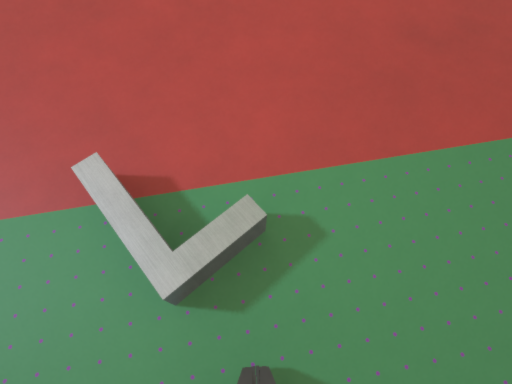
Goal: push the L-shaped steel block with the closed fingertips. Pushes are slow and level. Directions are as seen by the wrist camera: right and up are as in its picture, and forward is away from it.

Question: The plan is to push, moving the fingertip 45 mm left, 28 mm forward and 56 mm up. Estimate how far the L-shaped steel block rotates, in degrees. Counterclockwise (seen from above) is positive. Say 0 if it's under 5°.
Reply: 0
